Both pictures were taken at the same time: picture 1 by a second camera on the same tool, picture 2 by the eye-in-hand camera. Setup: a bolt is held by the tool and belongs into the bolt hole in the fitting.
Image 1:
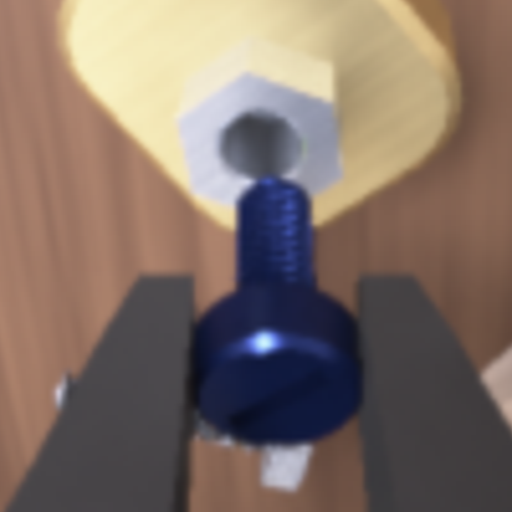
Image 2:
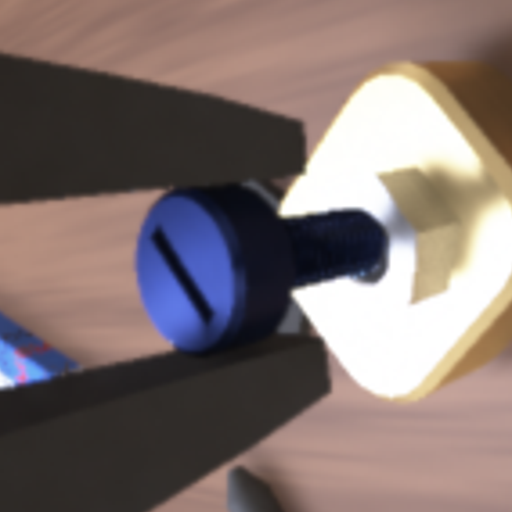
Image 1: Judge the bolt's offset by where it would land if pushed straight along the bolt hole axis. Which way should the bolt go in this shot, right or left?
It should go left.
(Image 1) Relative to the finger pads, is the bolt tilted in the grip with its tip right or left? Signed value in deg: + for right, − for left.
0
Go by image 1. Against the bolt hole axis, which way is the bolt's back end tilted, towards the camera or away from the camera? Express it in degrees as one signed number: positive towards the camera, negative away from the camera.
-6
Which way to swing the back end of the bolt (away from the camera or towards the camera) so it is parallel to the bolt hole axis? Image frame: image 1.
Towards
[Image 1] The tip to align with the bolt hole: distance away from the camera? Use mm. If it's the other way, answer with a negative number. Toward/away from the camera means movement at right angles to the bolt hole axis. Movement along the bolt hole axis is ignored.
-3.9
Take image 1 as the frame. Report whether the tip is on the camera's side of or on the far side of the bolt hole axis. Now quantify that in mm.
3.9 mm to the far side
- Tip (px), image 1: x=274, y=204
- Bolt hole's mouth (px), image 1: x=260, y=149
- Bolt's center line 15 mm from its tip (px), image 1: x=276, y=305
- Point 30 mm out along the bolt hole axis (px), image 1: x=238, y=330
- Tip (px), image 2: x=358, y=240
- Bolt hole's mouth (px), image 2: x=361, y=248
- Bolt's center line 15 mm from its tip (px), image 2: x=269, y=257
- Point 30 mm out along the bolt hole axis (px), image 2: x=156, y=307
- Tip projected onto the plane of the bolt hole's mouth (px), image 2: x=383, y=233
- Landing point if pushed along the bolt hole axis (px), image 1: x=276, y=181
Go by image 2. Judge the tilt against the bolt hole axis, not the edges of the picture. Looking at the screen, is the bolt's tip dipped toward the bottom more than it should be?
Yes
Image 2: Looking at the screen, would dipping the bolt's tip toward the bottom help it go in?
No
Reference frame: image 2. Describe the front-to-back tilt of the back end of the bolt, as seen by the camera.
Leaning toward the camera
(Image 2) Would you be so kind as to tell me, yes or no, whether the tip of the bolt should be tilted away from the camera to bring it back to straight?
No
